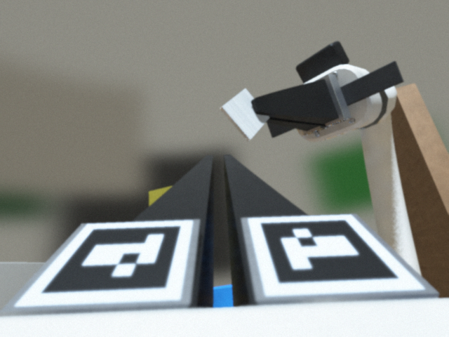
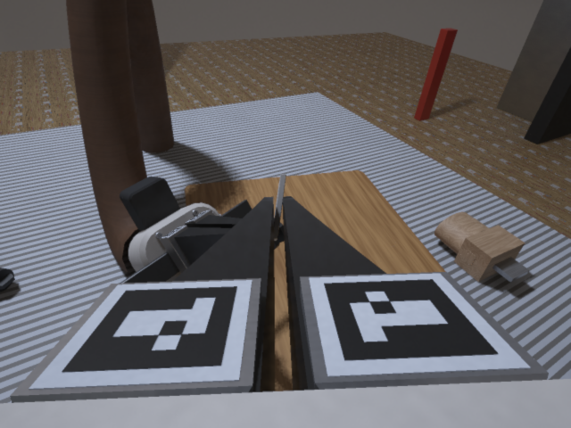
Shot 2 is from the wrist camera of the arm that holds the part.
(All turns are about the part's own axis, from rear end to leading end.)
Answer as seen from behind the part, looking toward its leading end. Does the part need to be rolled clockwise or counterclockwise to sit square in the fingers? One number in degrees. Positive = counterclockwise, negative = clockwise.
+9
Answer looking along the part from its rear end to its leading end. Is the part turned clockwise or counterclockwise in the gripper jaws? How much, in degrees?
9 degrees clockwise
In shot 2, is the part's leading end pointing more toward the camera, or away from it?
Away
